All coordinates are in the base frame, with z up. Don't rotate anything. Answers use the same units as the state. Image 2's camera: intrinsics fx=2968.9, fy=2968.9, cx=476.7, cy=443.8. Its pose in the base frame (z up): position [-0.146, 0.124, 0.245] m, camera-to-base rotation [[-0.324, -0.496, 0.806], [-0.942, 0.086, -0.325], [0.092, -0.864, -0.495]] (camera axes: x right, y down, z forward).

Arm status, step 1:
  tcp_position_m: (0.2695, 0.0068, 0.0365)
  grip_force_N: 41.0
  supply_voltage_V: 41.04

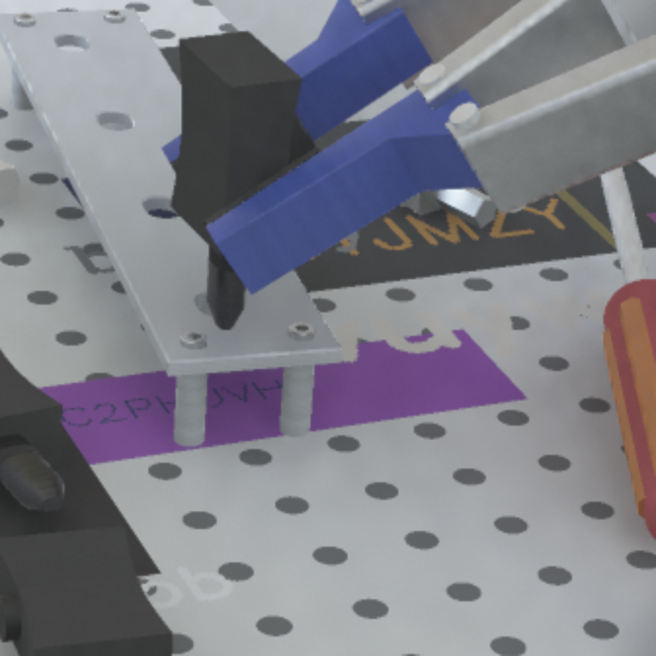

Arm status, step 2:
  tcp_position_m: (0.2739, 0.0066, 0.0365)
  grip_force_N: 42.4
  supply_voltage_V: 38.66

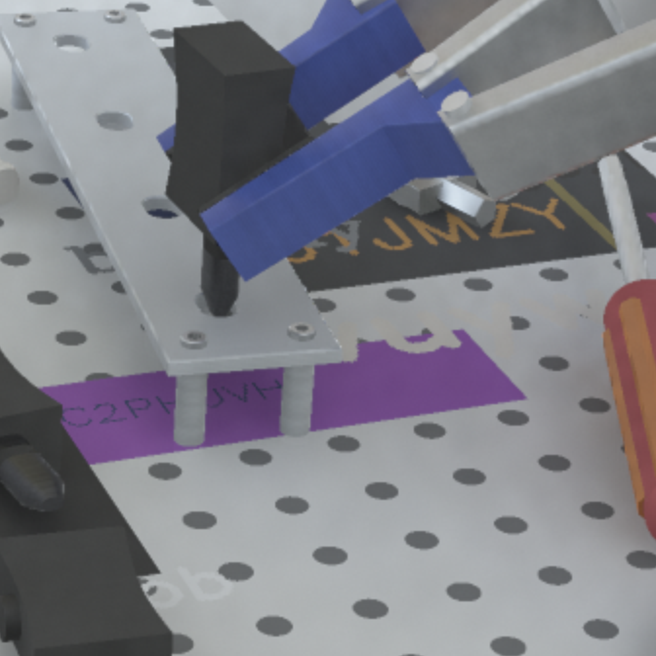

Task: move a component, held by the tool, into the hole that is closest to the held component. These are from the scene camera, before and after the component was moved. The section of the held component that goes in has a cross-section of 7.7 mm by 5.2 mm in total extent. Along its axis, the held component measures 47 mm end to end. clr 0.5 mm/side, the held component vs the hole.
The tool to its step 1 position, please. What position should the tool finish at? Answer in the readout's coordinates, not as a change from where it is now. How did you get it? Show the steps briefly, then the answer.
Now at (0.2739, 0.0066, 0.0365)
Move by (-0.0044, 0.0002, 0.0000)
x: 0.2739 - 0.0044 = 0.2695
y: 0.0066 + 0.0002 = 0.0068
z: 0.0365 + 0.0000 = 0.0365
=> (0.2695, 0.0068, 0.0365)

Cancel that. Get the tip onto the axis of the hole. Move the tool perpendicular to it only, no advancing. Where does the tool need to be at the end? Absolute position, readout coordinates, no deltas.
(0.2771, 0.0060, 0.0365)

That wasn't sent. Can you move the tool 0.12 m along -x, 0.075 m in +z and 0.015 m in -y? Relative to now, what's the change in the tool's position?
(-0.1200, -0.0150, 0.0750)
